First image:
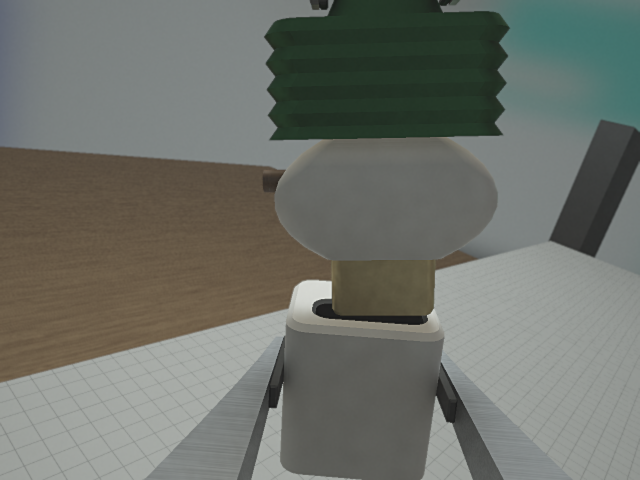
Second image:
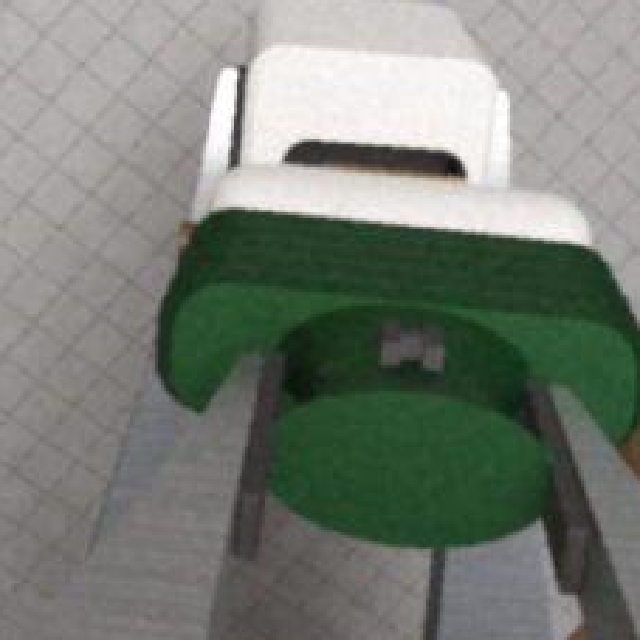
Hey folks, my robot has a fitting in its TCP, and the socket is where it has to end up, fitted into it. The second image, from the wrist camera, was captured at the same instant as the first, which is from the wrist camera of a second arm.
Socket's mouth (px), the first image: (369, 311)
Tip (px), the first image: (382, 309)
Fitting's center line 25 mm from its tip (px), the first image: (382, 215)
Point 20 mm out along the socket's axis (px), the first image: (376, 239)
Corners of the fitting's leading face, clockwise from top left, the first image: (334, 304), (427, 304), (433, 315), (334, 315)
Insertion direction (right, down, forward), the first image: [-0.06, 0.96, 0.28]
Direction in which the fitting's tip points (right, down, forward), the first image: [0.02, 0.98, 0.21]
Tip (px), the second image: (392, 194)
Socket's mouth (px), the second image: (373, 181)
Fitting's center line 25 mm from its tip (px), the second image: (395, 242)
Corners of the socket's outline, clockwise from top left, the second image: (288, 142), (464, 156), (456, 218), (282, 205)
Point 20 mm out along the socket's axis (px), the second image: (383, 227)
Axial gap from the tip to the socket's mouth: 1.4 mm
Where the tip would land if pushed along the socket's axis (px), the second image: (391, 191)
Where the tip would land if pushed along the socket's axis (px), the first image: (381, 314)
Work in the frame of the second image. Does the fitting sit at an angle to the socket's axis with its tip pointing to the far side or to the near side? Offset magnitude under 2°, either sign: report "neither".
Far side
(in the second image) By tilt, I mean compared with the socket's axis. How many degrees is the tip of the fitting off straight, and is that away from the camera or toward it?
5°, away from the camera
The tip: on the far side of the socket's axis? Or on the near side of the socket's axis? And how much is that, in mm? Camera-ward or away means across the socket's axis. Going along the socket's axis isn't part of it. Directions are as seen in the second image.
2.5 mm to the far side
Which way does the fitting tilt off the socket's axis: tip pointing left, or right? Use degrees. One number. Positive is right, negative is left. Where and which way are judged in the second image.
3
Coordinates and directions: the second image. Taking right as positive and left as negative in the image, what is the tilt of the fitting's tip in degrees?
3°
